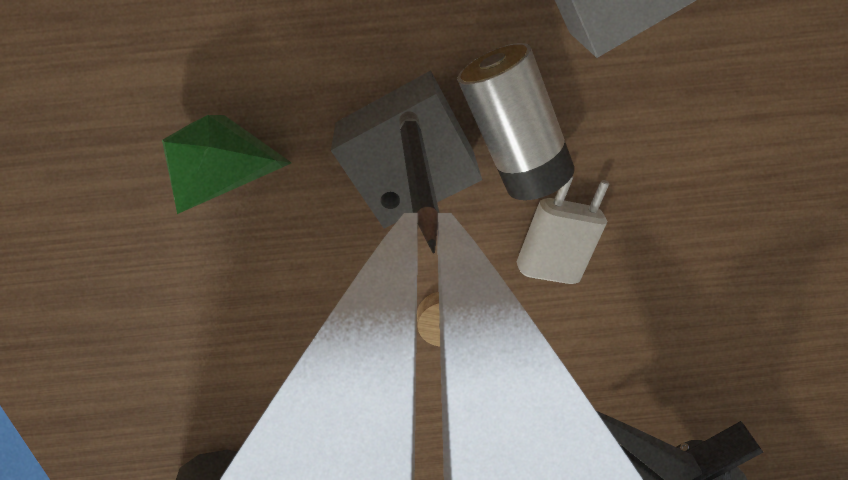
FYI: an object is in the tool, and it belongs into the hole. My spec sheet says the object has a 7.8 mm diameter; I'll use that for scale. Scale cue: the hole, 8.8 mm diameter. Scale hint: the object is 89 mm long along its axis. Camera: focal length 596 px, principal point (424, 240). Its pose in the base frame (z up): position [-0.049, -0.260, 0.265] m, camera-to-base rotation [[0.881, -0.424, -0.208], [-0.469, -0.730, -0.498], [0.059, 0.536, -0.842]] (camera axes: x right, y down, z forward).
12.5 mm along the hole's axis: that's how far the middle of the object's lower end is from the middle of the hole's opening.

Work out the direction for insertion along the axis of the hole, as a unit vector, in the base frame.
[0.00, 0.00, -1.00]
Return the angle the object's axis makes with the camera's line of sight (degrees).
23°
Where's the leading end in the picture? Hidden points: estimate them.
(408, 119)
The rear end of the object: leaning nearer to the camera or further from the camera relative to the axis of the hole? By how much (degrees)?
Further, 2°
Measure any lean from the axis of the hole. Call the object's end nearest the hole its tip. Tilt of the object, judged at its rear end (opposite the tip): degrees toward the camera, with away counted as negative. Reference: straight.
-2°
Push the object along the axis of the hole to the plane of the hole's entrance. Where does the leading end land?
(407, 108)
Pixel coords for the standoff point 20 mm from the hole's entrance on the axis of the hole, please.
(390, 223)
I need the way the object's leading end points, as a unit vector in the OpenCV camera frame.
[-0.10, -0.56, 0.82]
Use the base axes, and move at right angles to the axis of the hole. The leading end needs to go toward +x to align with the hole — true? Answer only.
No
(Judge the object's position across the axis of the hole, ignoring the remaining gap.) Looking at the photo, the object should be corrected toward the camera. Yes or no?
No
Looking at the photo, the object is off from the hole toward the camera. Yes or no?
Yes
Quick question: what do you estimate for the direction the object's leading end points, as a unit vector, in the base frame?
[-0.02, 0.04, -1.00]
